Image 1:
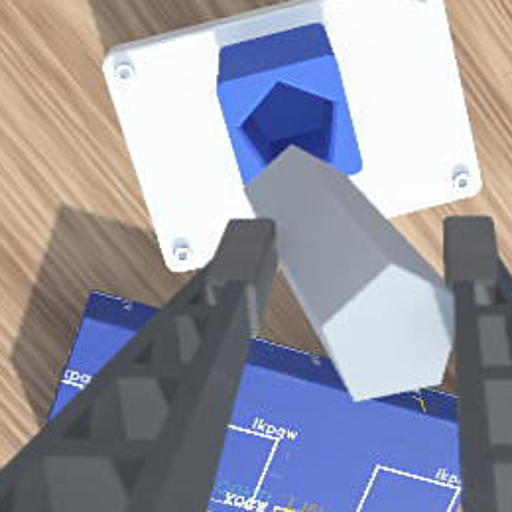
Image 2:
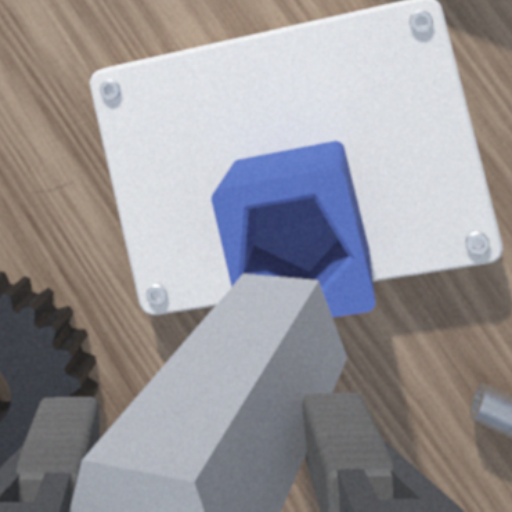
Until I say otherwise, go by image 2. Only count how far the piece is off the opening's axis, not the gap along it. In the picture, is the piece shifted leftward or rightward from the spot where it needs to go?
It's shifted rightward.
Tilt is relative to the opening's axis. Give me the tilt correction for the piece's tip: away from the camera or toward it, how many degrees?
Away from the camera, 5°
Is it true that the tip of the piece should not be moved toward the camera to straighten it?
Yes
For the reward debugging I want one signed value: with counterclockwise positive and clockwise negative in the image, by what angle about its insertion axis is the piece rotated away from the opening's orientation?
-11°
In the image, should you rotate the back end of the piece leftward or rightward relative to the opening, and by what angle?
Rightward, 10°
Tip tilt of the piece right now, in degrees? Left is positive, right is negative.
-10°
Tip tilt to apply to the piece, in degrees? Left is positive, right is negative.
+10°
